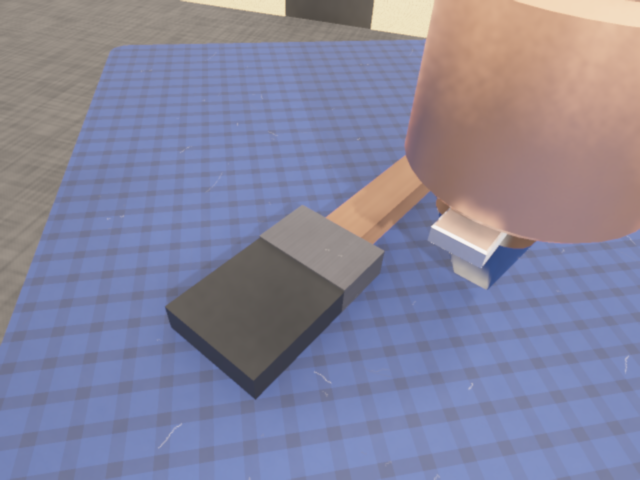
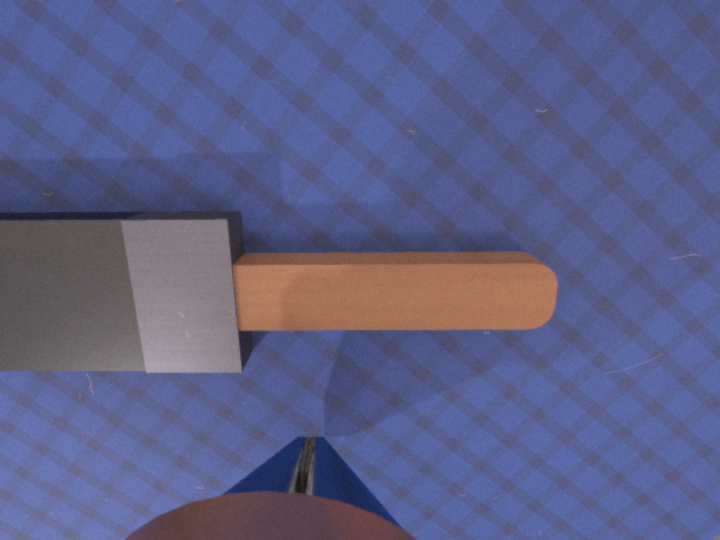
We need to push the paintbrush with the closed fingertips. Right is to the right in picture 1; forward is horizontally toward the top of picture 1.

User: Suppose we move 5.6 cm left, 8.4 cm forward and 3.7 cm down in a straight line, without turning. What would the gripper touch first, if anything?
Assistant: The table
